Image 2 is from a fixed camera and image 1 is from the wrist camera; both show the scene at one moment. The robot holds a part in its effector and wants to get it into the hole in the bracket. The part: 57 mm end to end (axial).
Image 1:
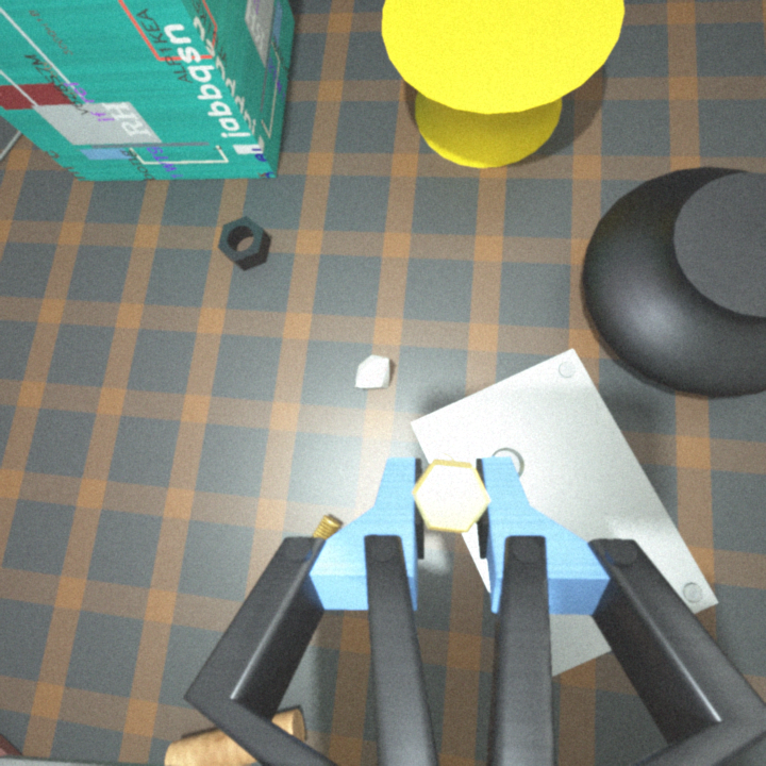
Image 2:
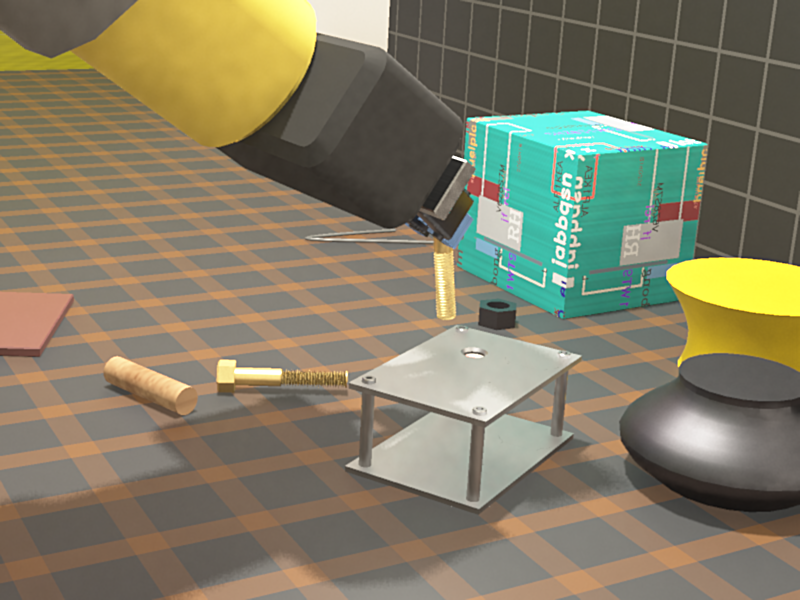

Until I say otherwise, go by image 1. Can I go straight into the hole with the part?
No. Tilt the part's rear end 7 deg up in the image, pivoting on its tip. Move the part 19.6 mm right. Then push it straight in.
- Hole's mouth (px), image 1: [506, 464]
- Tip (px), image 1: [444, 465]
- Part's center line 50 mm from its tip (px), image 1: [449, 491]
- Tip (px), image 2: [446, 316]
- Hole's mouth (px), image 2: [474, 352]
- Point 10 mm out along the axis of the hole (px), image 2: [476, 329]
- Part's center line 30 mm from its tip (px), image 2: [443, 248]
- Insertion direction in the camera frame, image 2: [-0.05, 0.95, 0.31]
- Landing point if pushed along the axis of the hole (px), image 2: [445, 337]
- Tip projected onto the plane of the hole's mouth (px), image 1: [444, 466]
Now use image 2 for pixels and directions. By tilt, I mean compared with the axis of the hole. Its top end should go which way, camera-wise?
Away from the camera.
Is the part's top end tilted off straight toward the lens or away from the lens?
Toward the lens, 5 degrees.
